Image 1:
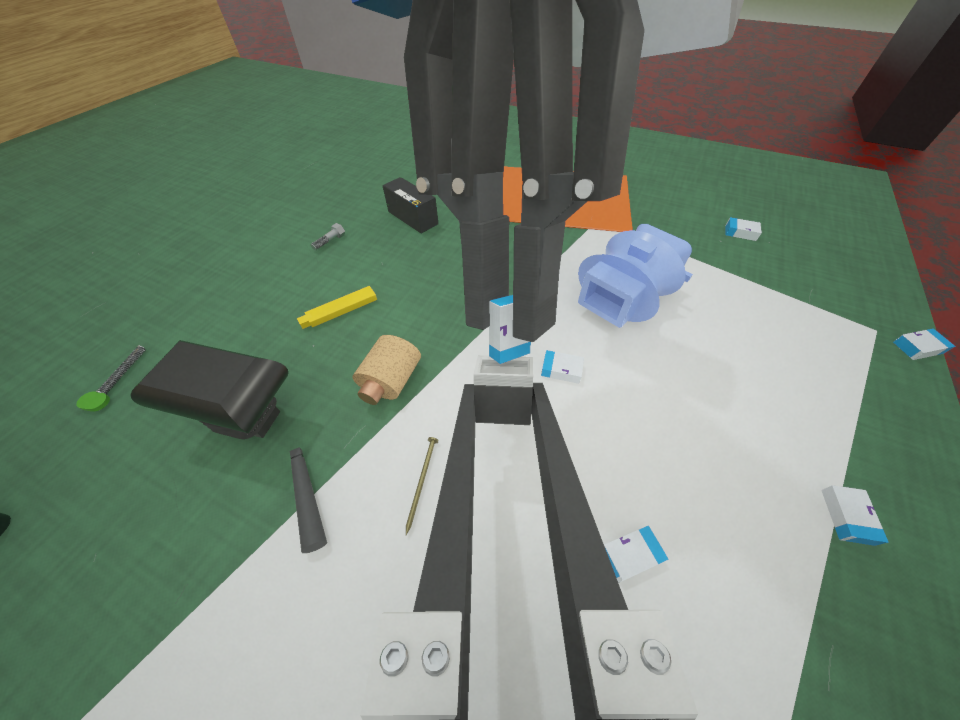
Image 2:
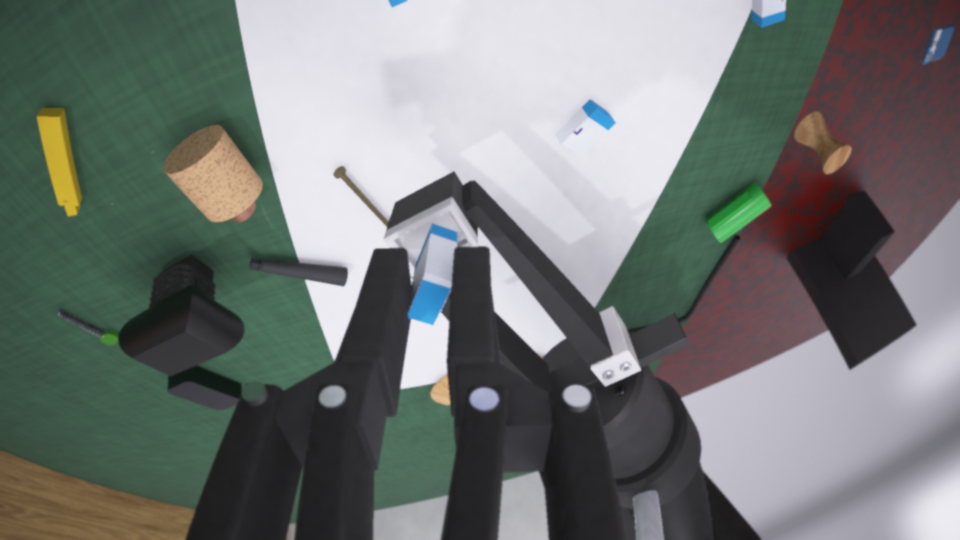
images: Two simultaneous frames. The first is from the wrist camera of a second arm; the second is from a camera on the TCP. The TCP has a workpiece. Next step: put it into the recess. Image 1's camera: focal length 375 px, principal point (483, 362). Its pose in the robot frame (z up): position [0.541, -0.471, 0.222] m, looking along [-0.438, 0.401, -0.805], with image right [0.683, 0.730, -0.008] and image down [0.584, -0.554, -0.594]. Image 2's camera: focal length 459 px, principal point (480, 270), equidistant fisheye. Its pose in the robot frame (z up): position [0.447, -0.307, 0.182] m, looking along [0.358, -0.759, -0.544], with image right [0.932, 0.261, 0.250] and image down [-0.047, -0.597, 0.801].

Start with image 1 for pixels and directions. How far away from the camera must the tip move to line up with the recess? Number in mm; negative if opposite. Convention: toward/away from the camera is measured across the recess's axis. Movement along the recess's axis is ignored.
+0.1
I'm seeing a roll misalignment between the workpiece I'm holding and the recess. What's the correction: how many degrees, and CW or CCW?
39° CW
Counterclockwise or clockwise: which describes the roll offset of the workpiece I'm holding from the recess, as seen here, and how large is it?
Counterclockwise, 39°.
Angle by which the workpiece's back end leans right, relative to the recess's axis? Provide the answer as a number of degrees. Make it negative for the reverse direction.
0
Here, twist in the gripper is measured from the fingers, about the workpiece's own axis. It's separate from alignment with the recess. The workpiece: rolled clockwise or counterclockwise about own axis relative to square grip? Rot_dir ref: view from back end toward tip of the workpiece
Clockwise
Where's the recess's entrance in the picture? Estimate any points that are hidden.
(504, 365)
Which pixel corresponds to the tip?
(509, 355)
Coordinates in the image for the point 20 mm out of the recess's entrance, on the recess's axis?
(504, 318)
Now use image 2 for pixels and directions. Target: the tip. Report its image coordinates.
(435, 248)
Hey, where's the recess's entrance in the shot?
(430, 242)
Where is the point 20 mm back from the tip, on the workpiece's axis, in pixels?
(430, 293)
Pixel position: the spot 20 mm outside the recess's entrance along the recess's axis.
(424, 284)
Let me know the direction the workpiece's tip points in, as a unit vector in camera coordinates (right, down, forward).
[-0.01, -0.58, 0.81]
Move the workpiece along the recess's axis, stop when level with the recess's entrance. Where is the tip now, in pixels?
(436, 239)
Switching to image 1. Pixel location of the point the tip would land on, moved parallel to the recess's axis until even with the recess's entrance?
(509, 365)
